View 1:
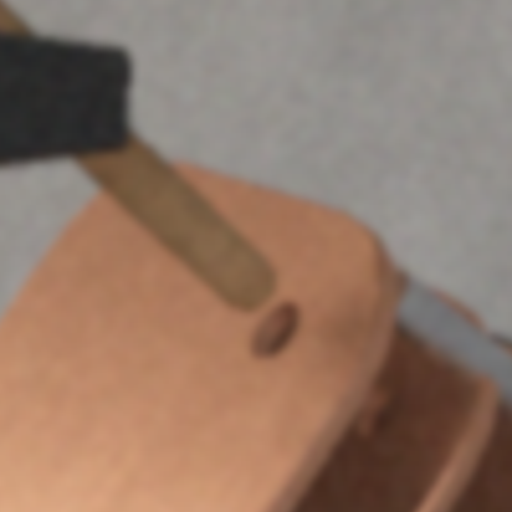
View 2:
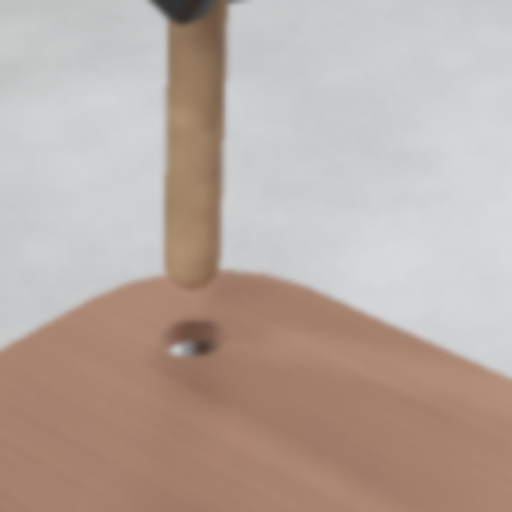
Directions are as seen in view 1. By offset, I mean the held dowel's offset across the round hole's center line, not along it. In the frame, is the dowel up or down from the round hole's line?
It's up from the line in the frame.

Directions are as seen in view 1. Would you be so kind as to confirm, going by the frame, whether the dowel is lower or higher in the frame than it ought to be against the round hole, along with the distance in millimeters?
Higher, 1.9 mm

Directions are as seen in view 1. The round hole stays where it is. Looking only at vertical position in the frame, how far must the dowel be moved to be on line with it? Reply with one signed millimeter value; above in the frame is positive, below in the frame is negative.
-1.9 mm

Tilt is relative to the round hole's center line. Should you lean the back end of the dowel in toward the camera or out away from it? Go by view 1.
away

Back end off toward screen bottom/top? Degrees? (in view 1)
Toward screen top, 4.7°

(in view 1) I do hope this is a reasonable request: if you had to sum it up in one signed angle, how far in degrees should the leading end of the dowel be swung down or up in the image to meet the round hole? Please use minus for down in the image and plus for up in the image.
+4.7°

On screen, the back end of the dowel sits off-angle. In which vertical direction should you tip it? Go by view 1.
Down

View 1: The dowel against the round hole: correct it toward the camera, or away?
away

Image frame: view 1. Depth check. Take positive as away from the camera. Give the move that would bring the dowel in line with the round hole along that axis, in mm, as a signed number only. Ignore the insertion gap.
+1.4

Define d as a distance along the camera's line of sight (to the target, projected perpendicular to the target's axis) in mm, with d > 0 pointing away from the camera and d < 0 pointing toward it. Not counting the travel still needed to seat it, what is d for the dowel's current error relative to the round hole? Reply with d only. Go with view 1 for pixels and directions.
-1.4
